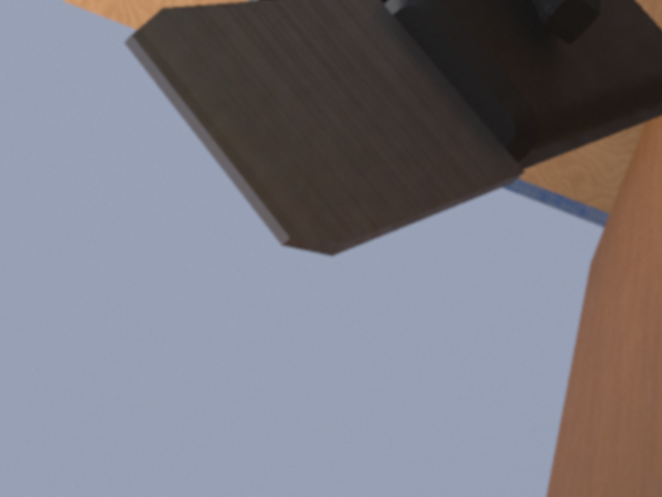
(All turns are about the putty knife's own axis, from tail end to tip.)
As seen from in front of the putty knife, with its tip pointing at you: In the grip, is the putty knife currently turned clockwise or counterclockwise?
Clockwise

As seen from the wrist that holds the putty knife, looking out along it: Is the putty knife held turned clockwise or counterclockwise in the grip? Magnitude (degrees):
Counterclockwise, 5°

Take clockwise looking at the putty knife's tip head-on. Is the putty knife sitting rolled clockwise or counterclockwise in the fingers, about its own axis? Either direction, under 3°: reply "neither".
Clockwise
